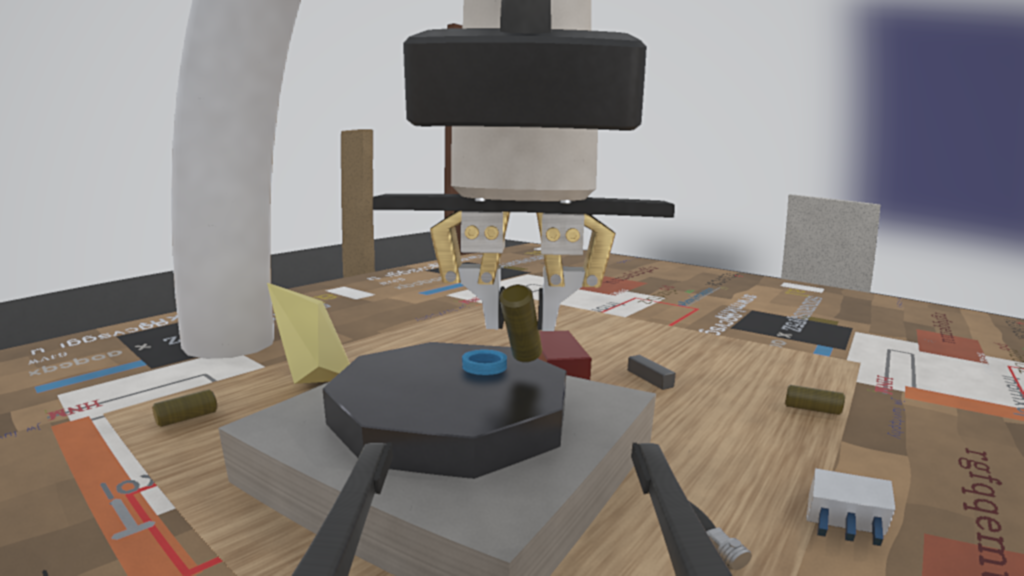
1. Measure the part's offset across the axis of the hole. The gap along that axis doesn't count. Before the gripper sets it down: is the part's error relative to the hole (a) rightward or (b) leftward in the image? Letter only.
a
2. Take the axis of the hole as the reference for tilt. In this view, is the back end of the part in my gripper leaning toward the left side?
Yes
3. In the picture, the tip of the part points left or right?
right
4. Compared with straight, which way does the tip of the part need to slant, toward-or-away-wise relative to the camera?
Toward the camera
